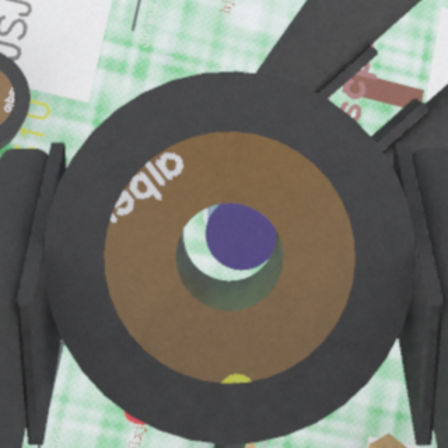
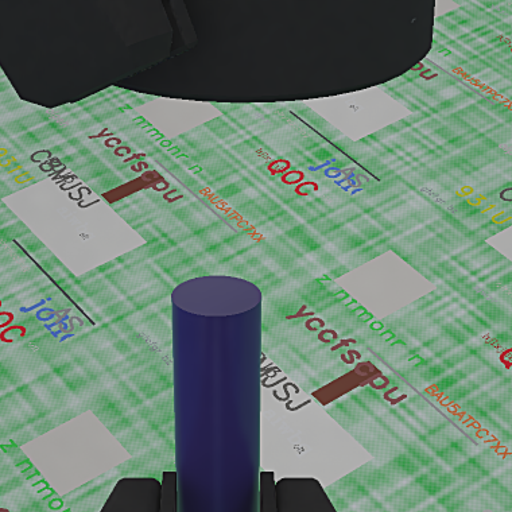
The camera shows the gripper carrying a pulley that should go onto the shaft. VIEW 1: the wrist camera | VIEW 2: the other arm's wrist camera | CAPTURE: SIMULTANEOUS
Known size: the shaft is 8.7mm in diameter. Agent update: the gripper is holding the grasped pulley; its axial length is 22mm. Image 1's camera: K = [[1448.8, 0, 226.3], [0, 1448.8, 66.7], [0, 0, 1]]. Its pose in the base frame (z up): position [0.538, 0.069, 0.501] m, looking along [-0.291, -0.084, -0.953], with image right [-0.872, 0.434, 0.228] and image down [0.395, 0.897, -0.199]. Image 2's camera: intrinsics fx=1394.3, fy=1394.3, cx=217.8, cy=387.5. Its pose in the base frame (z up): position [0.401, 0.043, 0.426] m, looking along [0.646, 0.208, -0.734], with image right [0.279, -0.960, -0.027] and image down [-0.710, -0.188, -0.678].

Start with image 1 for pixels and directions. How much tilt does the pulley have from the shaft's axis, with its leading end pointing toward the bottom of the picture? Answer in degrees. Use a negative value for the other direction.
0

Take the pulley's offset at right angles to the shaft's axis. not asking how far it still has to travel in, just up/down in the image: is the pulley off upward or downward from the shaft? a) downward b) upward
b

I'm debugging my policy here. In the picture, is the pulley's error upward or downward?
Upward

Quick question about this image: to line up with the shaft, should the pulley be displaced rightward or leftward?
It should be displaced rightward.

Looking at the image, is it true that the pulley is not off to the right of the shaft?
Yes
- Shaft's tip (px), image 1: [241, 233]
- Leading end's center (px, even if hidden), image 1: [229, 234]
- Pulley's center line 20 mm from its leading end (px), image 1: [229, 255]
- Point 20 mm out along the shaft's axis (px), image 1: [243, 251]
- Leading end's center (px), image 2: [244, 44]
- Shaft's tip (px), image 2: [216, 295]
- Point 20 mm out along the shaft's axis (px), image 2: [215, 93]
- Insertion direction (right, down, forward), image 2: [0.00, 0.86, 0.51]
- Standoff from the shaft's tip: 24.5 mm
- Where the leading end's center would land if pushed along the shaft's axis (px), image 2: [243, 296]
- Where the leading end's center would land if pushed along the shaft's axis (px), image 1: [229, 215]
